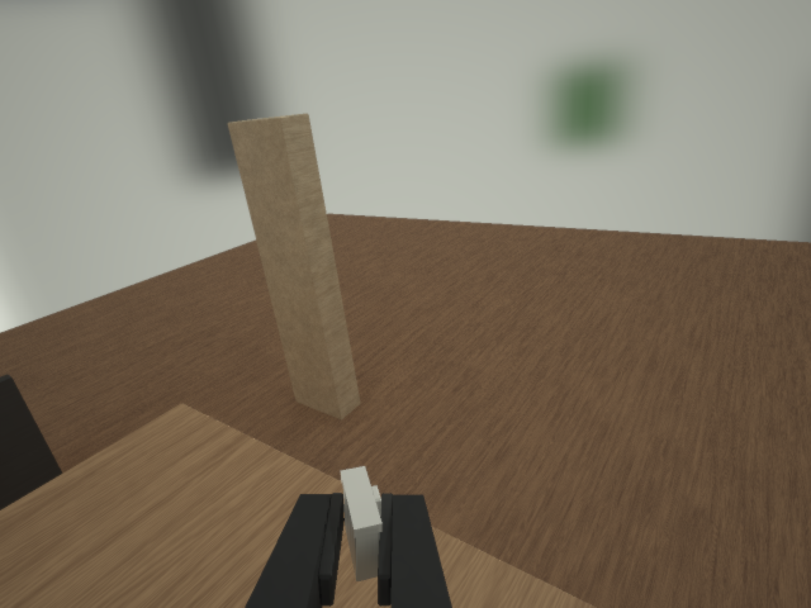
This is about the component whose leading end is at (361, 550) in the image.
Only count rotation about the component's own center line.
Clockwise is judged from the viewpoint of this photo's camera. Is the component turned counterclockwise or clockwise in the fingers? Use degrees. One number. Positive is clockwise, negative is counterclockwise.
-16

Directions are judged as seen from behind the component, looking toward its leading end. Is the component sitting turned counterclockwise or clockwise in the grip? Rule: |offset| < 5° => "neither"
Counterclockwise
